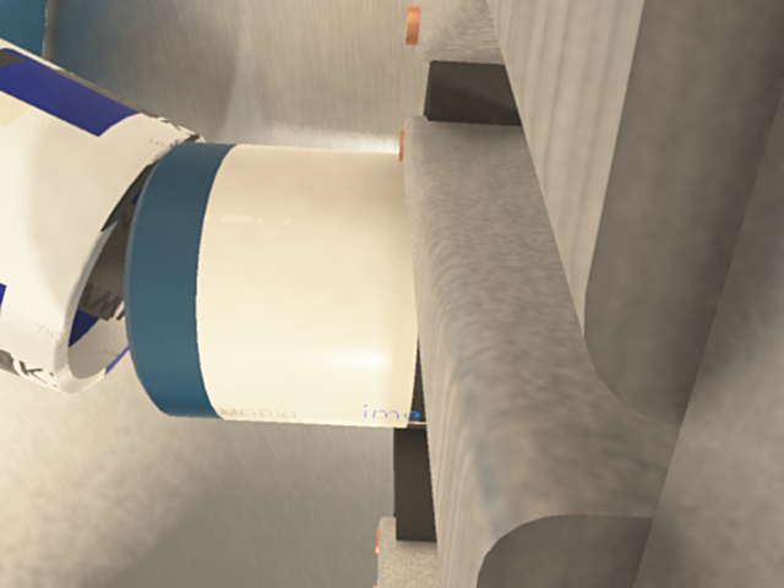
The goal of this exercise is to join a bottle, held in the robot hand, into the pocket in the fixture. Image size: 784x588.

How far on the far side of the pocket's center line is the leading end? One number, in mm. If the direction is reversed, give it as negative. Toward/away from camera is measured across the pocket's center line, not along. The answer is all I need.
-24.2
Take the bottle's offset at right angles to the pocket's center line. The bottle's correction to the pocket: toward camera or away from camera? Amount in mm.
Away from camera, 24.2 mm.
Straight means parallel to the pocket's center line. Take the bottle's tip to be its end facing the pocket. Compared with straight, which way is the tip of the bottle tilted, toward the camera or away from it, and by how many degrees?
Away from the camera, 11°
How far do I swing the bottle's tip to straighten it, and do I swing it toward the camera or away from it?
11°, toward the camera
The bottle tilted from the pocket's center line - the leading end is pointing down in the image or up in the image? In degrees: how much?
down, 21°
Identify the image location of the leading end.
(186, 279)
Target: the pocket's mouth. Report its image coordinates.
(146, 264)
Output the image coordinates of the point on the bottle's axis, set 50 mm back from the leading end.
(400, 290)
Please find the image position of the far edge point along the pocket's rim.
(172, 275)
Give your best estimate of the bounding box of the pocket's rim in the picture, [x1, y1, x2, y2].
[67, 151, 204, 378]
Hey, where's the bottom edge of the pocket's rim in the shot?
(86, 378)
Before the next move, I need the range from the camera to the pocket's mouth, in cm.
15.6 cm
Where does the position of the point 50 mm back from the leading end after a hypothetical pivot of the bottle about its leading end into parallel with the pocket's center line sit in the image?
(378, 363)
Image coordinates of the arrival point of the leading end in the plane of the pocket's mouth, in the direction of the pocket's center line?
(119, 249)
